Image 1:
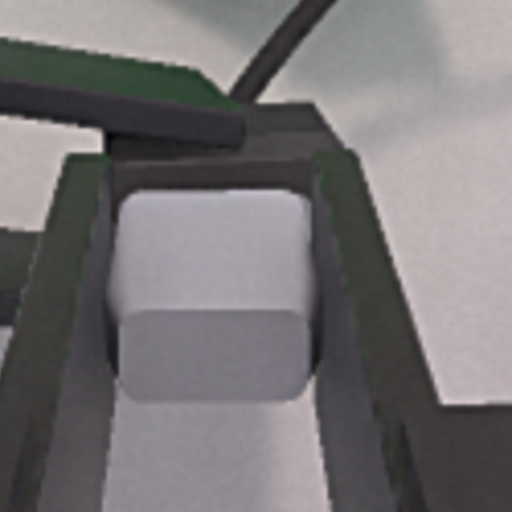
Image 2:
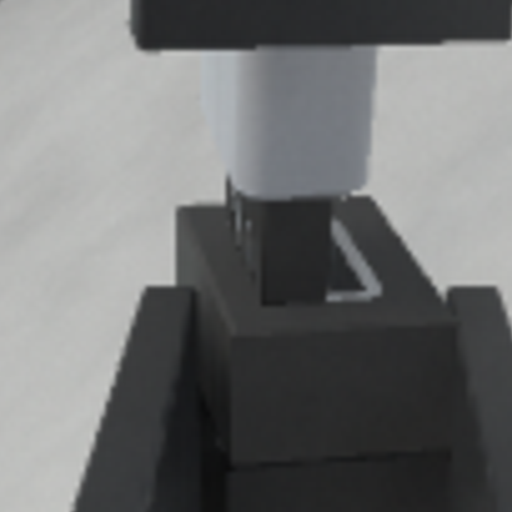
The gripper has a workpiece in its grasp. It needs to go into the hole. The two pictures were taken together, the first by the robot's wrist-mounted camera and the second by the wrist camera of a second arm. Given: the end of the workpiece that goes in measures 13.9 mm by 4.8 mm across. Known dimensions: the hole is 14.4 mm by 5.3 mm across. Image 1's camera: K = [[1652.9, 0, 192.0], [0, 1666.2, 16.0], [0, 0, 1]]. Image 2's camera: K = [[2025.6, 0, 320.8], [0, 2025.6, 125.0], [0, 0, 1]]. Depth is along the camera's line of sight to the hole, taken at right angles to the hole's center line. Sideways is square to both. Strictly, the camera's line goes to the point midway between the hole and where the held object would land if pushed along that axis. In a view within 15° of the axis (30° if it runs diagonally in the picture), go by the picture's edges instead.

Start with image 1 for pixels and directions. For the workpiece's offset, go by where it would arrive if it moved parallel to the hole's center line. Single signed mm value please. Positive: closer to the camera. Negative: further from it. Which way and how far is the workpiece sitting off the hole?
3.6
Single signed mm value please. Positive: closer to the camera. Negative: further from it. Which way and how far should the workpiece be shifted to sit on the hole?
-3.6
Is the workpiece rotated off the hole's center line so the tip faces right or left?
Right
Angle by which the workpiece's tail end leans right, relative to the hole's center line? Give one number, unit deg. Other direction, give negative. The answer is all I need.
-5.8
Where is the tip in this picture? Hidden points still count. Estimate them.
[211, 207]
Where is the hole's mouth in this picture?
[232, 232]
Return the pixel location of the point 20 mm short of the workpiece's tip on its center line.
[212, 275]
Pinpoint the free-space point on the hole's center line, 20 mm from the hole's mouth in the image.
[259, 300]
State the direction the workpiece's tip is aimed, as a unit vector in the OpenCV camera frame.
[0.01, -0.19, 0.98]
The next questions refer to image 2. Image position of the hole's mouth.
[308, 256]
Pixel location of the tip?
[274, 258]
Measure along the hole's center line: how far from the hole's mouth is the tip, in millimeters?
0.9 mm
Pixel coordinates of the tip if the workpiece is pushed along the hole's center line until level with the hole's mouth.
[273, 270]
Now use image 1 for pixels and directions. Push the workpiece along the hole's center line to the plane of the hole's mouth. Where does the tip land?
[210, 205]
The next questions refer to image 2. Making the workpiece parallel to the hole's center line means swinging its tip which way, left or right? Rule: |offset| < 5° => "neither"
neither
